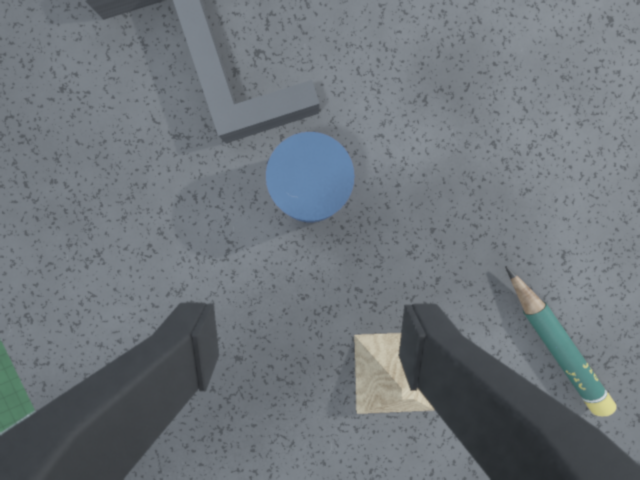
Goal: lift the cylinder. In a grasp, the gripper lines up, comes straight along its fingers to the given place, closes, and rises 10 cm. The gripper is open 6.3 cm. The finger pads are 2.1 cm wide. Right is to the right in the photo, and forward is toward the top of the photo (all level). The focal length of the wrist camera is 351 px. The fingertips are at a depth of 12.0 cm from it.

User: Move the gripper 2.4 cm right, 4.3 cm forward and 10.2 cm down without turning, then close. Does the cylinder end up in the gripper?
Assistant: No

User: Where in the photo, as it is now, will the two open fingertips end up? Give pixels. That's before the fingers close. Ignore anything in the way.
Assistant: (297, 217) and (397, 218)

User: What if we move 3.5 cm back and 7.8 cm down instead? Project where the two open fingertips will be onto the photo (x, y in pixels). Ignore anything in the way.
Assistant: (254, 352) and (365, 353)

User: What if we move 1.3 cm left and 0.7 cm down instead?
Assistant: (186, 324) and (361, 325)

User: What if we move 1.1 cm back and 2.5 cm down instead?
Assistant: (233, 338) and (385, 339)

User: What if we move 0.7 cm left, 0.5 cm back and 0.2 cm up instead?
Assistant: (195, 346) and (381, 346)
